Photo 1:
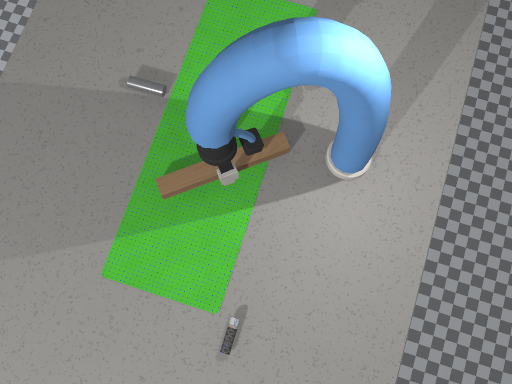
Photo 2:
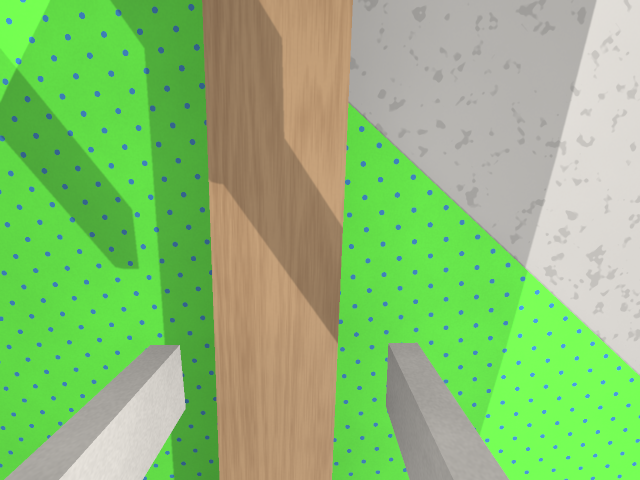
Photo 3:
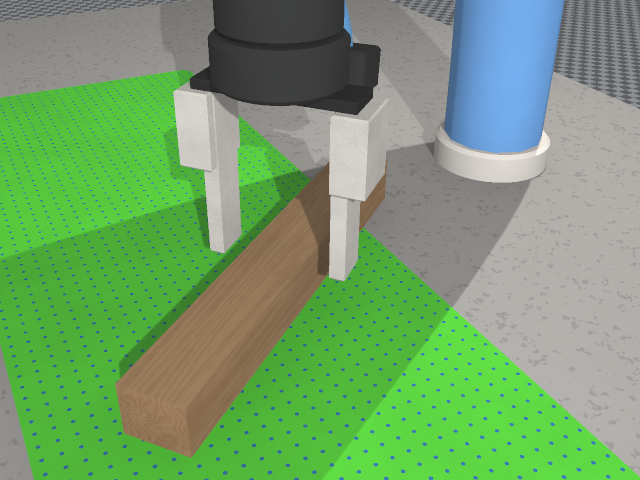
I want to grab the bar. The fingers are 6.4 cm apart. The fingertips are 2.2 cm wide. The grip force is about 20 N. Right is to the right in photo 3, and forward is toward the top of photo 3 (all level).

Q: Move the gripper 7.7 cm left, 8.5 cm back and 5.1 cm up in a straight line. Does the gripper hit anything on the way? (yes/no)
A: no
